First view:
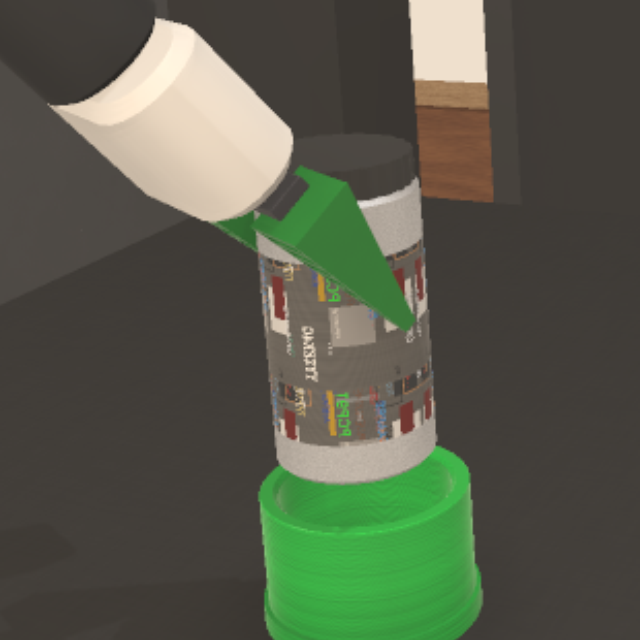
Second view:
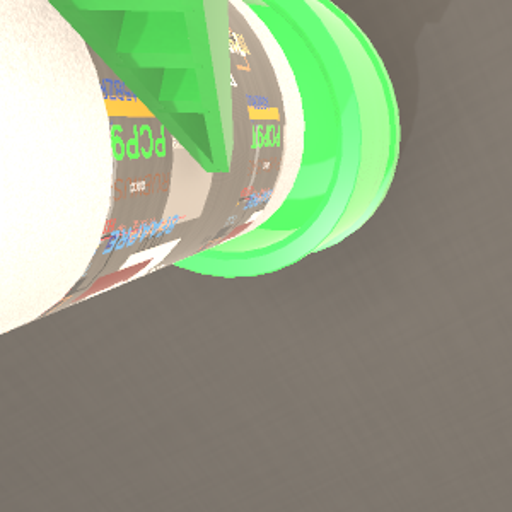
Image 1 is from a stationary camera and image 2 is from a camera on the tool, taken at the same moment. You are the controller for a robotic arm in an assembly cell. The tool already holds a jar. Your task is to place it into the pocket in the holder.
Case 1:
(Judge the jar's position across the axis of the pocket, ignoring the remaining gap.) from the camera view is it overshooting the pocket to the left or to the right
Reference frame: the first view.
to the left
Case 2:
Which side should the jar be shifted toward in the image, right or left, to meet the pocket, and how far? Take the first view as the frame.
Right, 2.0 mm
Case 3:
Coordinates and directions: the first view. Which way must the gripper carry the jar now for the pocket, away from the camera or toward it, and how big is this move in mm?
Away from the camera, 1.3 mm.
